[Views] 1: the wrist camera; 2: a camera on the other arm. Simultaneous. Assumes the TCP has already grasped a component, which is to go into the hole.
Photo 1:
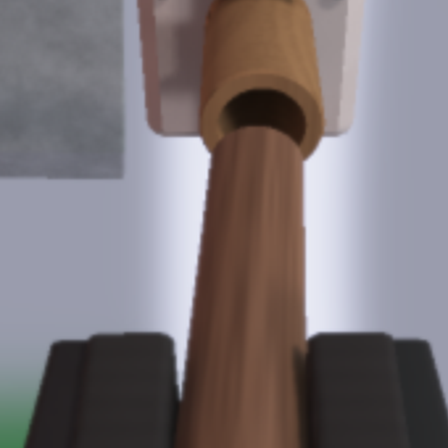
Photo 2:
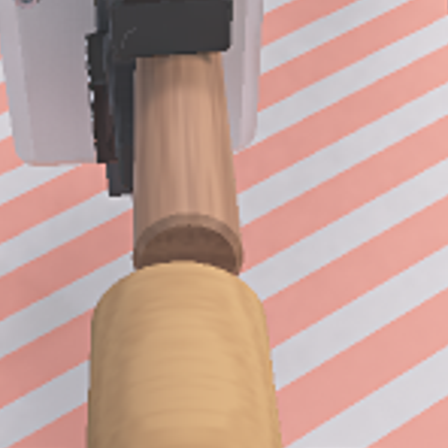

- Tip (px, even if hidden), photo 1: (257, 162)
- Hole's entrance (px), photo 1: (261, 126)
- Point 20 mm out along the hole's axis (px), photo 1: (265, 222)
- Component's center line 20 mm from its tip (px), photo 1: (251, 271)
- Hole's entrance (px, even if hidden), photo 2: (178, 325)
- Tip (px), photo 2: (188, 263)
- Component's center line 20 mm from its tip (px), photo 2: (183, 157)
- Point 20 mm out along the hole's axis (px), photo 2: (173, 197)
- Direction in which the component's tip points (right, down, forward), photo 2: [0.03, 0.69, -0.72]
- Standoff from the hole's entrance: 9.9 mm
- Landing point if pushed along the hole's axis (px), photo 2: (191, 331)
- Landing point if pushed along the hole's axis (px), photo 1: (255, 118)

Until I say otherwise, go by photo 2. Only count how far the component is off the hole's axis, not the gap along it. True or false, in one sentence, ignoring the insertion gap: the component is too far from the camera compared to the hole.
True, it is too far from the camera.

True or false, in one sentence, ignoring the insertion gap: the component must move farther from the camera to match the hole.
False, it must not move farther from the camera.

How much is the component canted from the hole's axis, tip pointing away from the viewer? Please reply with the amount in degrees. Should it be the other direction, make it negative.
-3

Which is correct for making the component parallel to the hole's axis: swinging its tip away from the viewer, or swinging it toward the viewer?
Away

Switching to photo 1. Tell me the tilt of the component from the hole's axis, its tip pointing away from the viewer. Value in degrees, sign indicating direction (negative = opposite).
0

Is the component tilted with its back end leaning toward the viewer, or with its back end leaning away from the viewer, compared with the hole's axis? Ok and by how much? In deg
0 degrees
